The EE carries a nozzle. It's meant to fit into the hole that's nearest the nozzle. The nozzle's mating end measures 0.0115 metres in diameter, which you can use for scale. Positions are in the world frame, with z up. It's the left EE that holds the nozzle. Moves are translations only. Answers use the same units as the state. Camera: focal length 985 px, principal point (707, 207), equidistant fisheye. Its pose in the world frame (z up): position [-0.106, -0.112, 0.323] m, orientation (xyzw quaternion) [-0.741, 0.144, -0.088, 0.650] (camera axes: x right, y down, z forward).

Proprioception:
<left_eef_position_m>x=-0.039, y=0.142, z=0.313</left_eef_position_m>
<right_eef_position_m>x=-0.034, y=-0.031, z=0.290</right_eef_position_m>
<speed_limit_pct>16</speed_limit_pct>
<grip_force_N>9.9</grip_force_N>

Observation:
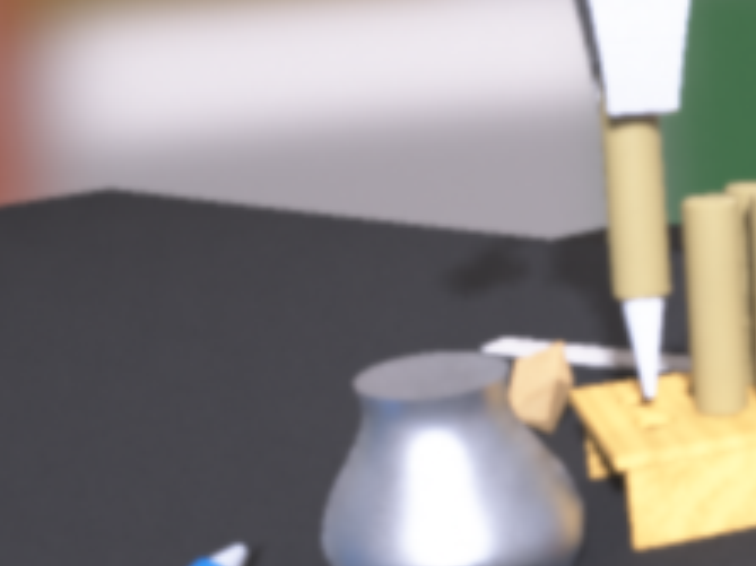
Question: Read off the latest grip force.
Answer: 9.9 N

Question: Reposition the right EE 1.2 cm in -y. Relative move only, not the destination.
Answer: x=0.000, y=-0.012, z=0.000
